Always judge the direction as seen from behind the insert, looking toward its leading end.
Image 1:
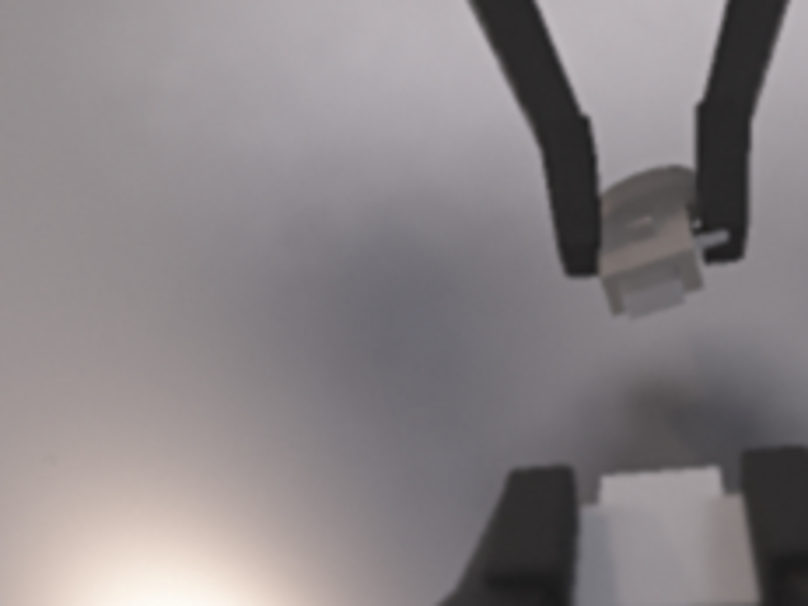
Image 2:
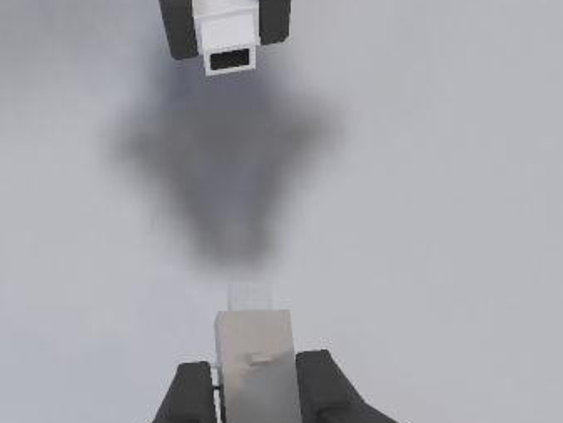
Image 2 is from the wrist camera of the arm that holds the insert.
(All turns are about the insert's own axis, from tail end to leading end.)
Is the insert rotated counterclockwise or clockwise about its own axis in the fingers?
Clockwise
